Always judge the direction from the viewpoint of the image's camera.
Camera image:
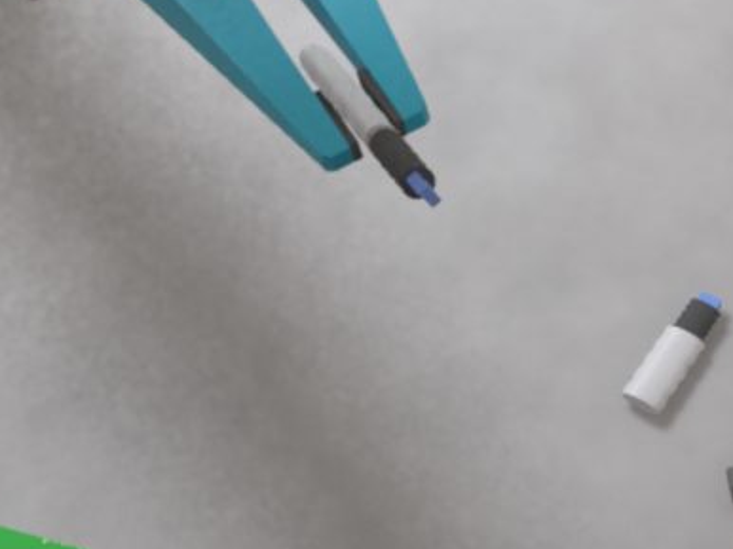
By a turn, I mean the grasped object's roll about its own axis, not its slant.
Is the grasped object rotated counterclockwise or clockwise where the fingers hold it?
Counterclockwise

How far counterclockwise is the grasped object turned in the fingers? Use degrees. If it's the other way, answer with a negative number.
17
